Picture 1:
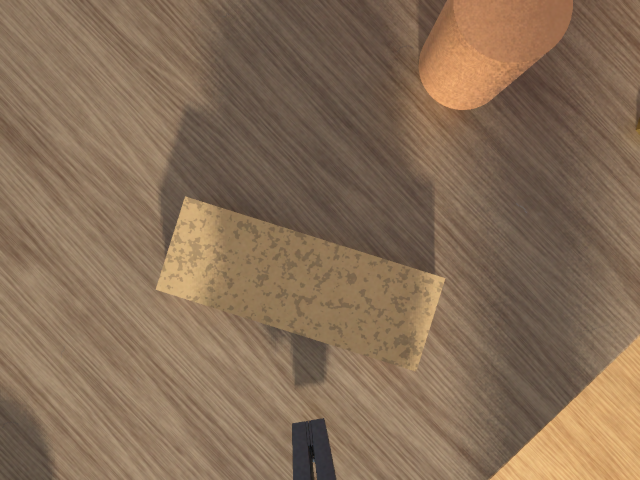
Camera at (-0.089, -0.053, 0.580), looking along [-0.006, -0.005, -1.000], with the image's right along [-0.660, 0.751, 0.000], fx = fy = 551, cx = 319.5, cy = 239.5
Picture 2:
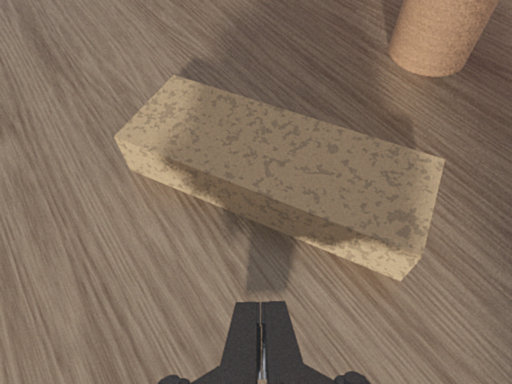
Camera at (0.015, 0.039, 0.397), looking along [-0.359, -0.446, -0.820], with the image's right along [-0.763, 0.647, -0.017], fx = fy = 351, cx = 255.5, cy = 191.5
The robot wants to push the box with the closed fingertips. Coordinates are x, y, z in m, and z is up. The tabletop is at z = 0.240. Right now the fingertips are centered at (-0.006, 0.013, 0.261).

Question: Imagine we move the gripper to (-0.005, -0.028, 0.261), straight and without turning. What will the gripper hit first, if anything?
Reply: Nothing

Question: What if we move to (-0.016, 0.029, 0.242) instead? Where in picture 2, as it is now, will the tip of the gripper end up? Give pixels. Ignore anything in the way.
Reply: (305, 354)

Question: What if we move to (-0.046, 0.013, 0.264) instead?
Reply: (336, 259)
